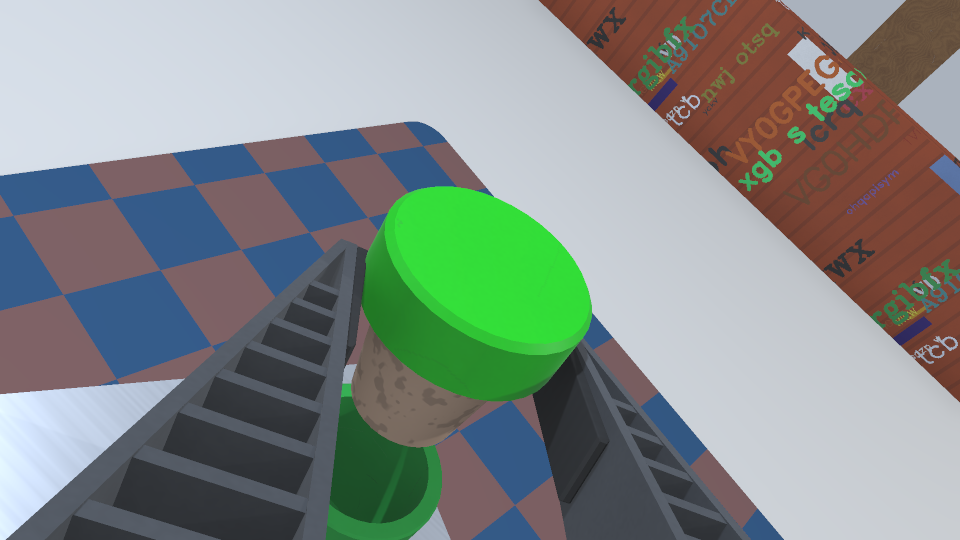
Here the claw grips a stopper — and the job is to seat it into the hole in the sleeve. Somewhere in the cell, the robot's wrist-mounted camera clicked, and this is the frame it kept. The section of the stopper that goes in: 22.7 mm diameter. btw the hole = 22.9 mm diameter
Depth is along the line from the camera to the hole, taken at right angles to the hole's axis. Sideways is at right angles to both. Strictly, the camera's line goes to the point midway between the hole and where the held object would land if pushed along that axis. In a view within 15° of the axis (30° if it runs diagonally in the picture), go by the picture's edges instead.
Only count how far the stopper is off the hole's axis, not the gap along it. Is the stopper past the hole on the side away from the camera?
Yes
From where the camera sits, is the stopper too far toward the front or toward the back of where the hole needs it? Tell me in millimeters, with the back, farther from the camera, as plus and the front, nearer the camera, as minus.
+4.2 mm
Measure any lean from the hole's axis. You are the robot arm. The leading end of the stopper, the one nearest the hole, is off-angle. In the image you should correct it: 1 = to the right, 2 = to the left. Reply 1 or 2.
2
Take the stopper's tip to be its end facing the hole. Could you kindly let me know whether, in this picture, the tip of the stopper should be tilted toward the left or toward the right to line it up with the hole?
The tip should be tilted toward the left.
